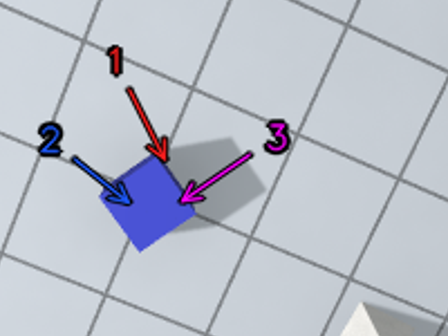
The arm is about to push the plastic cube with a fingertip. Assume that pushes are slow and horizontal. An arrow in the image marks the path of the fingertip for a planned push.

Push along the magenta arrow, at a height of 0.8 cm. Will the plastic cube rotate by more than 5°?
Yes.

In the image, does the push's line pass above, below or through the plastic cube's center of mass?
Below it

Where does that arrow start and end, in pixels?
From (249, 154) to (182, 200)
